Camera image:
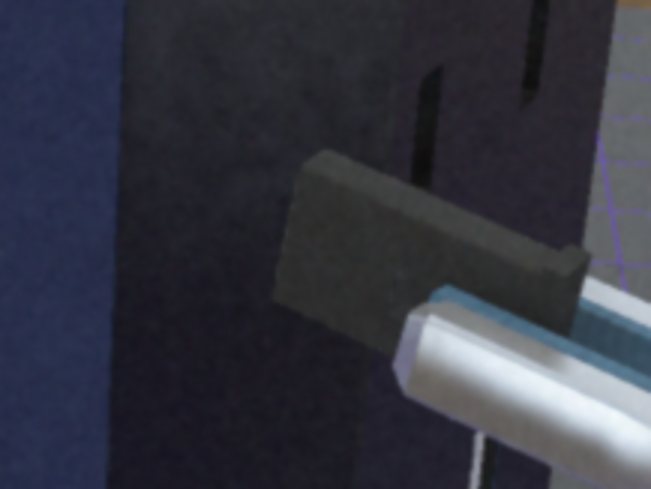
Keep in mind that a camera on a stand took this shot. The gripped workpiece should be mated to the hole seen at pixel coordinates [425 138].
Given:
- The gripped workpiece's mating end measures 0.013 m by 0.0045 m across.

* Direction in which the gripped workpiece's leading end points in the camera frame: [-0.85, -0.37, 0.37]

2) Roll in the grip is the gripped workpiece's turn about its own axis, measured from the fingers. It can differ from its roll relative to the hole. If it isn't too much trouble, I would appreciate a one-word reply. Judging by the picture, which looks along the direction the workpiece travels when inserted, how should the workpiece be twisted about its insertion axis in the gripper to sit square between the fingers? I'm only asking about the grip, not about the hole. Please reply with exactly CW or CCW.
CW
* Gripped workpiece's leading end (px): (297, 224)
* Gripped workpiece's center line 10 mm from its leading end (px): (402, 272)
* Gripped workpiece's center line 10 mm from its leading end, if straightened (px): (407, 258)
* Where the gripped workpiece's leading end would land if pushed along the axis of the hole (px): (287, 220)

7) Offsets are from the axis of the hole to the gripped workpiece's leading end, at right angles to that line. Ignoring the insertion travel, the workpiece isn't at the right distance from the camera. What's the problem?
It's too close to the camera.

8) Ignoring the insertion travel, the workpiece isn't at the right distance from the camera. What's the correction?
Move it farther from the camera.

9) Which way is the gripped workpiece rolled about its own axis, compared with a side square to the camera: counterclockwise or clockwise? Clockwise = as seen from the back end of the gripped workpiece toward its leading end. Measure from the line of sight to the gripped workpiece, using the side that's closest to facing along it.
Counterclockwise

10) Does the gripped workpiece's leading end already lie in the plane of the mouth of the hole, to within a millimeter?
Yes

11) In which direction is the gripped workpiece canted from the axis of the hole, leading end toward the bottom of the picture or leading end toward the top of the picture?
Up

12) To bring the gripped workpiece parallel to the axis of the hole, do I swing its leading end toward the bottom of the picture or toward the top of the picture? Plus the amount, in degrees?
6.8° down
